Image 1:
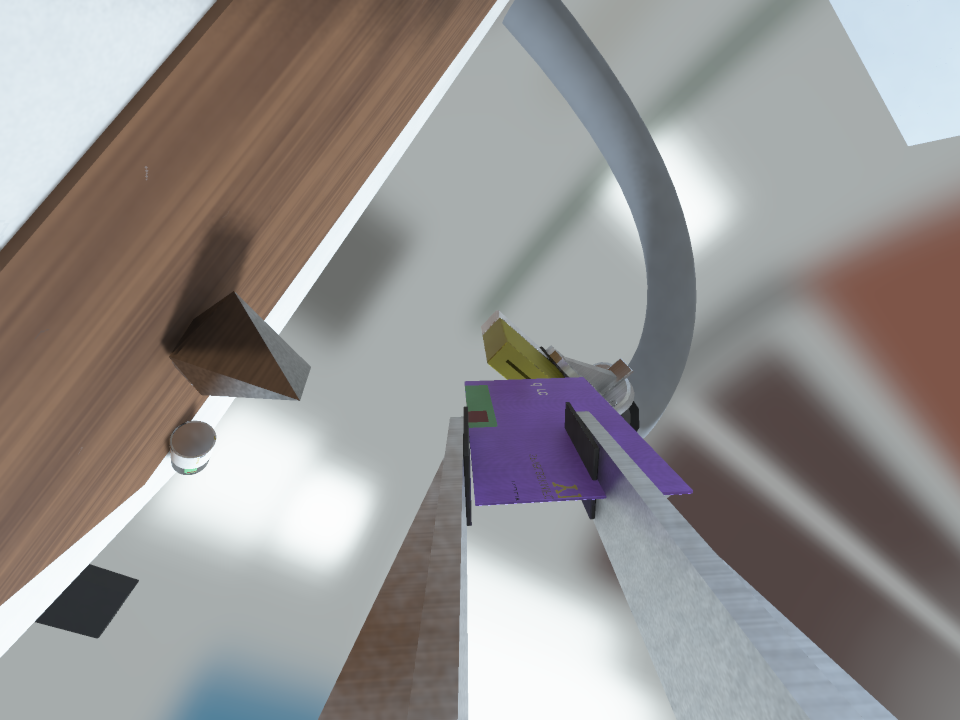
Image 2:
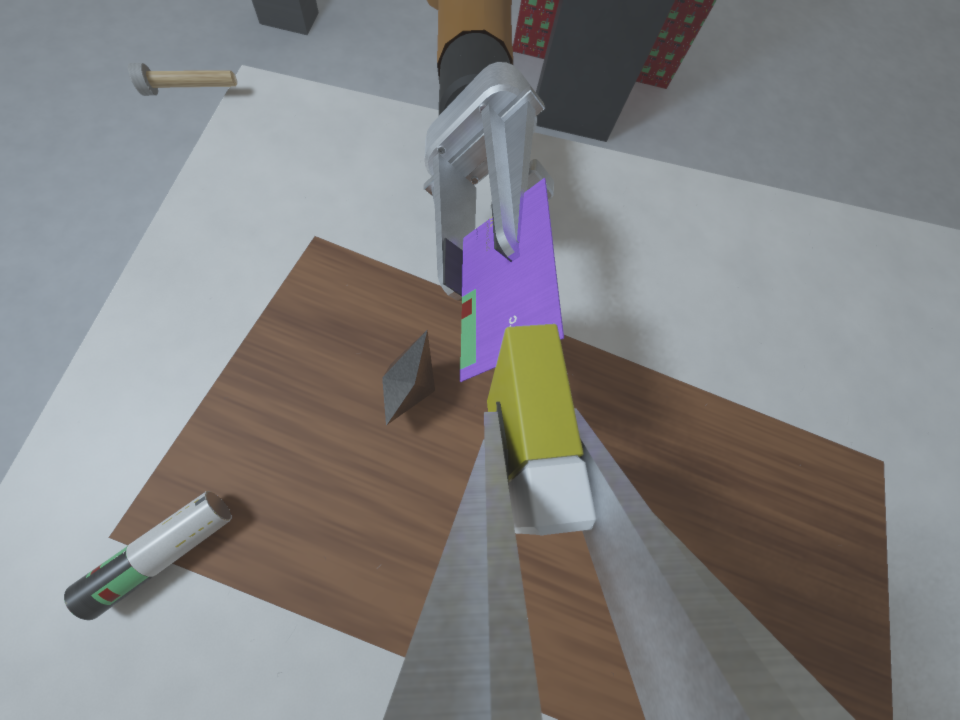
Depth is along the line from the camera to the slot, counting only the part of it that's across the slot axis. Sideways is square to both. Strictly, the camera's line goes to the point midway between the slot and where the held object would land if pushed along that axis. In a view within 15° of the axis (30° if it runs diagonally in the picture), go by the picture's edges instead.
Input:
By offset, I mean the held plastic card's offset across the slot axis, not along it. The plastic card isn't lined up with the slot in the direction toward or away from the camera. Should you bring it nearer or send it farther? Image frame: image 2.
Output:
Nearer
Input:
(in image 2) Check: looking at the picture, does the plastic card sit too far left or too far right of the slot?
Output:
Too far left
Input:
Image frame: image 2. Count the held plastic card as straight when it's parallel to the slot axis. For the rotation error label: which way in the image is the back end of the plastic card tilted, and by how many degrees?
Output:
Right, 5°
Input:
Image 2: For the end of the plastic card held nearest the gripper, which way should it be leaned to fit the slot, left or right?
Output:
left
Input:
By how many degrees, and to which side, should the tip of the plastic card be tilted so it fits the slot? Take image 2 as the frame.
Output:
5° to the right
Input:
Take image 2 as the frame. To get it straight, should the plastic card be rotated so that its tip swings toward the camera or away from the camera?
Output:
Away from the camera
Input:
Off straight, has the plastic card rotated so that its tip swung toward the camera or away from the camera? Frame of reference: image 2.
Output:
Toward the camera
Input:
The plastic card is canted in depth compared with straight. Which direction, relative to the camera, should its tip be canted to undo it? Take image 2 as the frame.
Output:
Away from the camera
